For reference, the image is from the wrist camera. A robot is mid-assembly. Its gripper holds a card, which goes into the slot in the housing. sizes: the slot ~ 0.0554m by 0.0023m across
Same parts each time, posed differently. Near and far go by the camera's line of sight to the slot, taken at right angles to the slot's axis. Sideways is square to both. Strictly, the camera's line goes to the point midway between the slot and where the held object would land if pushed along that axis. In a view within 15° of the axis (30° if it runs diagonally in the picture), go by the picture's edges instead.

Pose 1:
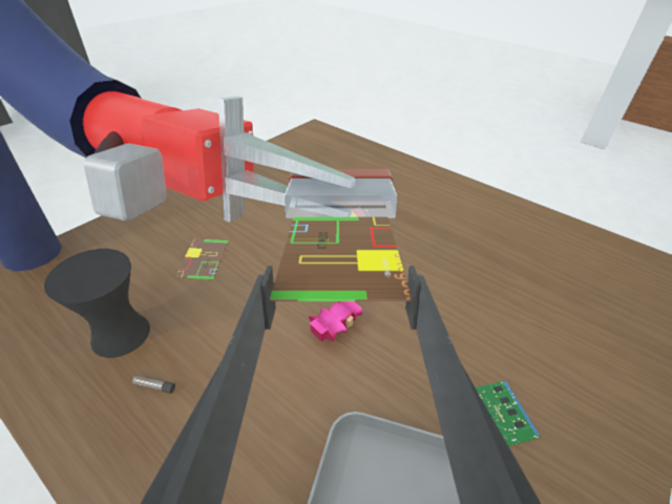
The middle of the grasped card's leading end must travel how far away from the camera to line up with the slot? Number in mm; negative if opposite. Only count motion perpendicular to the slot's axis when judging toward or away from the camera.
0.0
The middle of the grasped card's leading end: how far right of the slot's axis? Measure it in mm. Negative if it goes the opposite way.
0.0

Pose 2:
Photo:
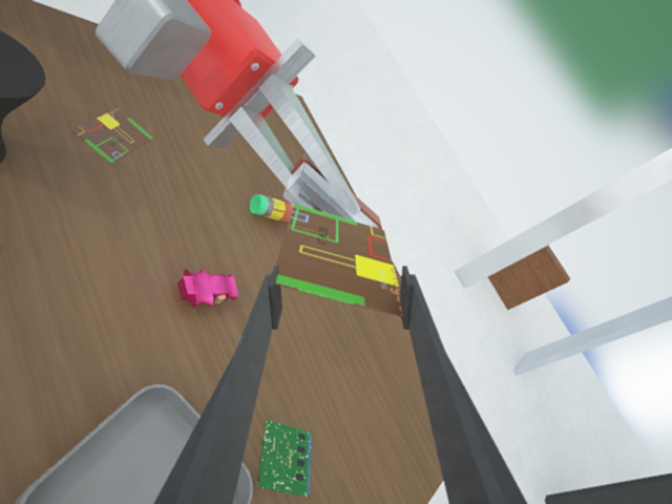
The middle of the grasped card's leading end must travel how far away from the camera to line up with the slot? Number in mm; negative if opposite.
5.7
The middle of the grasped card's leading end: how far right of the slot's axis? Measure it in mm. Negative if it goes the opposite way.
2.3

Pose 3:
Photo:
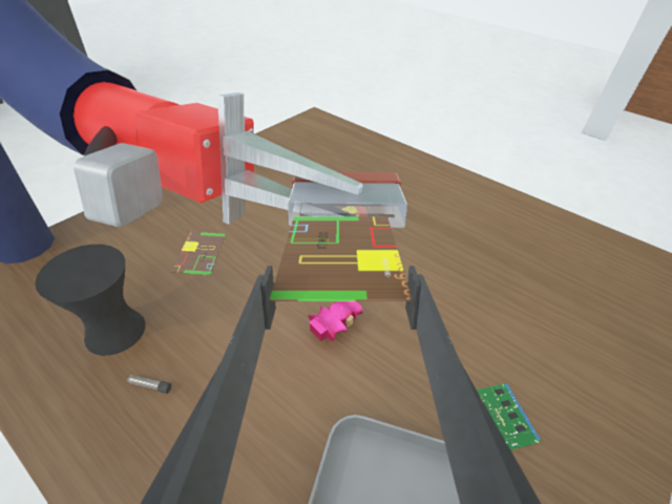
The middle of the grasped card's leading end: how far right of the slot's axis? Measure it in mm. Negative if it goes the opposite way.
-3.9

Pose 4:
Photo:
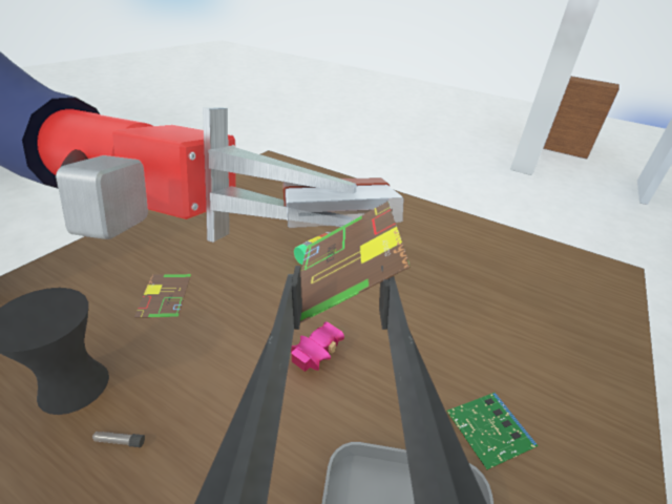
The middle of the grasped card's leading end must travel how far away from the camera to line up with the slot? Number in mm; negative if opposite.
-4.9
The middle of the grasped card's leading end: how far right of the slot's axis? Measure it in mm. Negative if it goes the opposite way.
-3.1

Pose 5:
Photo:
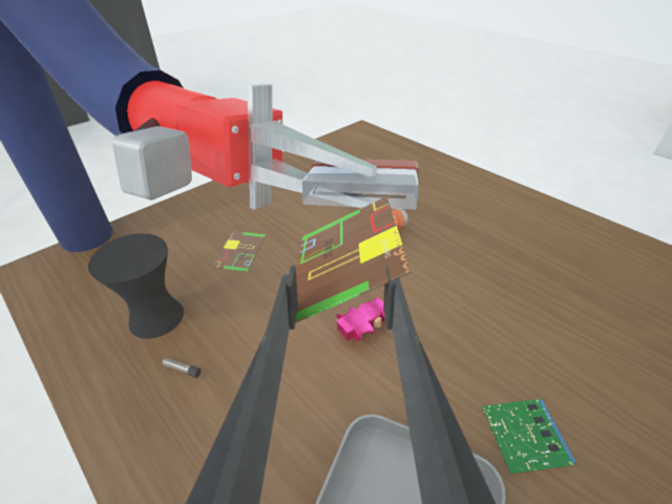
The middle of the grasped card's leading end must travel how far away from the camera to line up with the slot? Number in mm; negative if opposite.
-10.9
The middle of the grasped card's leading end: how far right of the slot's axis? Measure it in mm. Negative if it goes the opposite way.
-4.0

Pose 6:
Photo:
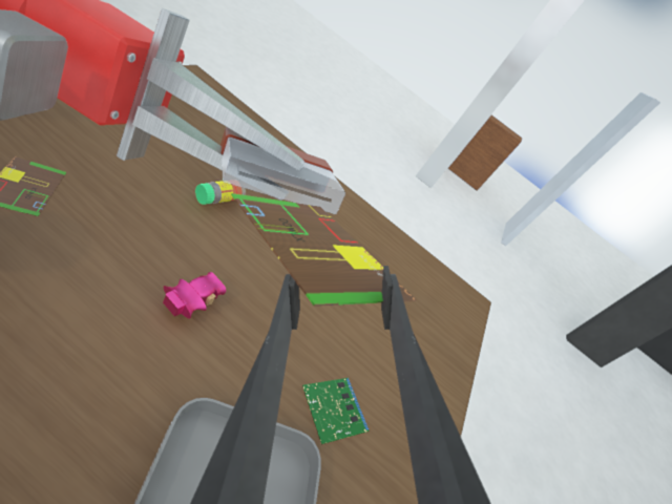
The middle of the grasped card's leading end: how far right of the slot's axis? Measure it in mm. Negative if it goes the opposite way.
-6.6

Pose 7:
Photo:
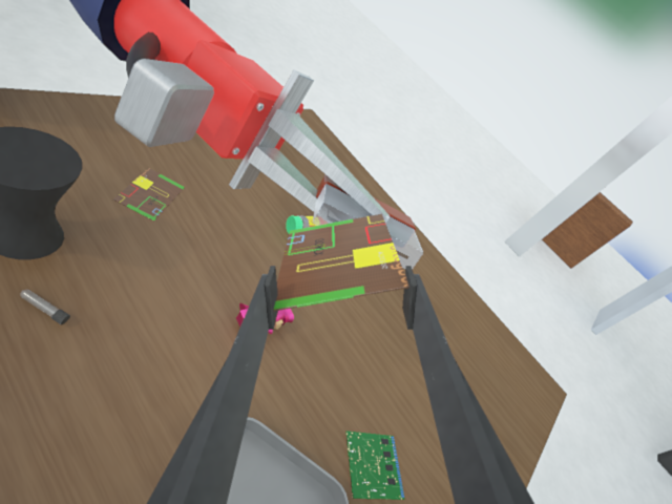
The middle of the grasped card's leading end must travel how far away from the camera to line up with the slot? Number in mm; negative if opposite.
12.6
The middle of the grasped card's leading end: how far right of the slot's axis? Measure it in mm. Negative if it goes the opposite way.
-18.8

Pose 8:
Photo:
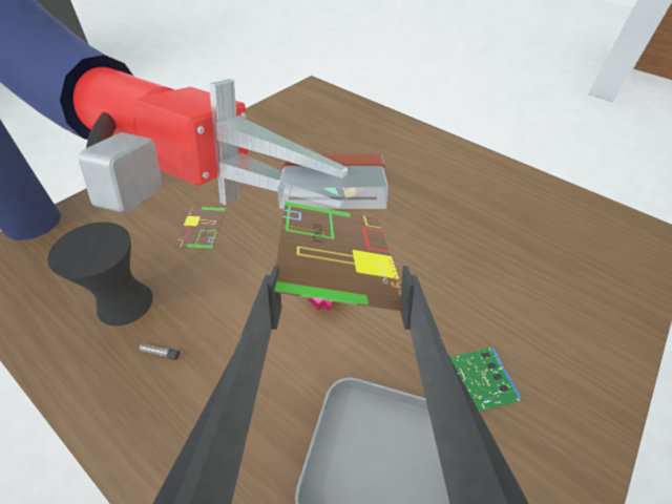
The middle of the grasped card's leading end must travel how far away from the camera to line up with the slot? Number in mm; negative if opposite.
4.3
